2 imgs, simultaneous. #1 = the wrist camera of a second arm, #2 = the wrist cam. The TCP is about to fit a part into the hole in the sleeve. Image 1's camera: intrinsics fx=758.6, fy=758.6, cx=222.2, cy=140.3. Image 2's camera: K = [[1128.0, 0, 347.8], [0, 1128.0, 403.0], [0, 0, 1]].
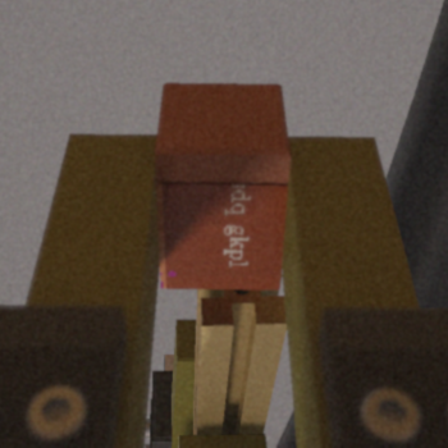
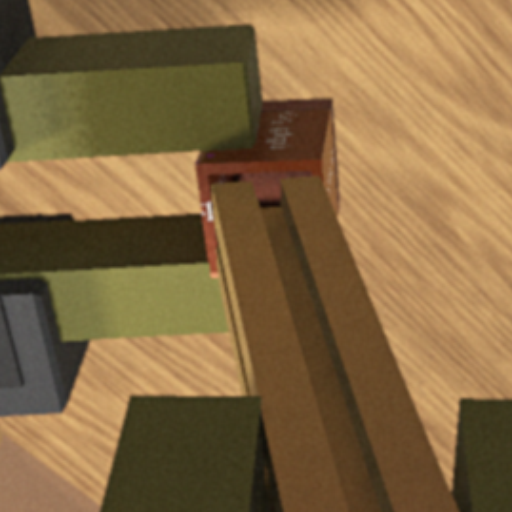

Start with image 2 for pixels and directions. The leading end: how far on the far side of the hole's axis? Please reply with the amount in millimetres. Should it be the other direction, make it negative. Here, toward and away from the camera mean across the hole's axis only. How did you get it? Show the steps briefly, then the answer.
Image 2: leading end at (268, 229), hole at (264, 220)
Image 1: leading end at (241, 287), hole at (220, 248)
Let g be the gap along the axis, d the offset away from image 2's camera, and s the offset to the right in image 2
s ≈ 0.8 mm
In image 2 it looks 1.0 mm out along the axis: 0.44 g + 0.9 d = 1.0
In image 1 it looks 6.8 mm out along the axis: 0.73 g + 0.22 d - 0.65 s = 6.8
Solving: g = 11.4 mm, d = -4.4 mm
=> -4.4
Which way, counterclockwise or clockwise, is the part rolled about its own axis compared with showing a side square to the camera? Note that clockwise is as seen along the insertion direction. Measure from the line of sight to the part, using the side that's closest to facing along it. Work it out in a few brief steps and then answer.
Across its leading end, its midline runs from (215, 234) to (320, 225)
Square to the camera, that would run from (217, 244) to (319, 214)
So it's rolled about 13° clockwise
=> Clockwise
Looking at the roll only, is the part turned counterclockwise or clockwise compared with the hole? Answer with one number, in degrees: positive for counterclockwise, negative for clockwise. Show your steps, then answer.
Across its leading end, its midline runs from (215, 234) to (320, 225)
Matched to the hole, that would run from (215, 236) to (320, 222)
So it's rolled about 4° clockwise
=> -4
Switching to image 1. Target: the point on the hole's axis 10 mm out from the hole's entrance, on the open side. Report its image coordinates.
(219, 290)
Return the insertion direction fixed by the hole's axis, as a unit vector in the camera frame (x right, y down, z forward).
[0.01, -0.82, -0.57]
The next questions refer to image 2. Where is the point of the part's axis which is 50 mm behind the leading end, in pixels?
(330, 440)
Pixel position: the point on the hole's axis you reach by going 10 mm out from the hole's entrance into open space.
(256, 250)
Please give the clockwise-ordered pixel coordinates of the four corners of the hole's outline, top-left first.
(207, 174), (311, 170), (319, 264), (220, 267)
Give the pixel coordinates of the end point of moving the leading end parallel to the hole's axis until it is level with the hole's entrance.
(276, 195)
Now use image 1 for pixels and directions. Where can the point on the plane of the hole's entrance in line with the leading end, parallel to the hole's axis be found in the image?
(243, 239)
